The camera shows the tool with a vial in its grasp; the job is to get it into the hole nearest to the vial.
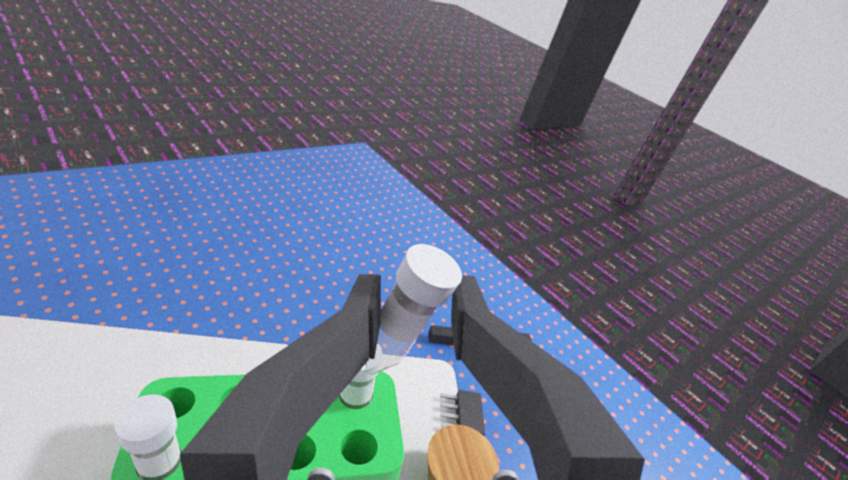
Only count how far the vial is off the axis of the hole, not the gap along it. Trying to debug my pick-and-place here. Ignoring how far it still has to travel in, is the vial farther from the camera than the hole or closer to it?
Closer
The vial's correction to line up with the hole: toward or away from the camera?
Away
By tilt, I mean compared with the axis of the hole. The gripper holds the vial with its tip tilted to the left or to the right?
The tip is tilted to the left.
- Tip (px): [370, 370]
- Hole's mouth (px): [359, 446]
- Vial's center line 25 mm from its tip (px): [392, 335]
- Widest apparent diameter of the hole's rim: 38 px
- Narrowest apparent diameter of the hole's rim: 35 px
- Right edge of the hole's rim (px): [377, 448]
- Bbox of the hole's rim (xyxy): [340, 429, 378, 465]
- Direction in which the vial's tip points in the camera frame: [-0.41, 0.73, 0.54]
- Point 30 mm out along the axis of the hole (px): [364, 413]
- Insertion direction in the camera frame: [-0.16, 0.79, 0.59]
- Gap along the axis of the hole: 63.9 mm
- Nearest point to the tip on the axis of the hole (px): [371, 369]
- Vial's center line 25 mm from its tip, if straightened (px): [376, 332]
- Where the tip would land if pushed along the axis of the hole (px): [358, 448]
